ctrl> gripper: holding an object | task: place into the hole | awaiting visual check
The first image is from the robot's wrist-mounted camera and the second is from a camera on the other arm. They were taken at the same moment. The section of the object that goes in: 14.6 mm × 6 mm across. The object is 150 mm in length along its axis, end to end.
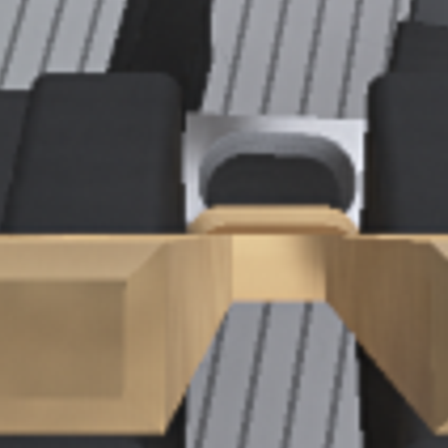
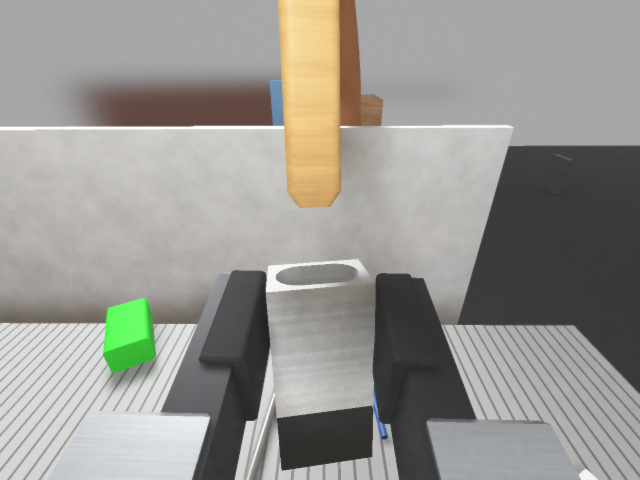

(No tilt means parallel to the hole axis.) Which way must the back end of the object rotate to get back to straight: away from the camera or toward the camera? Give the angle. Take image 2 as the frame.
Toward the camera, 1.9°

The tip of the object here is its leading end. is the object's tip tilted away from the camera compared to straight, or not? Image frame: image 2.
no

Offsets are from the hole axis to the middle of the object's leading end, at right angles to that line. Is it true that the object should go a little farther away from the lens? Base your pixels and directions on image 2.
No

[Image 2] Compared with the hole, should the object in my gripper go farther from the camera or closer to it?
It should go closer to the camera.

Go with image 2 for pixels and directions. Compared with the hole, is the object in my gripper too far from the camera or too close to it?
It's too far from the camera.
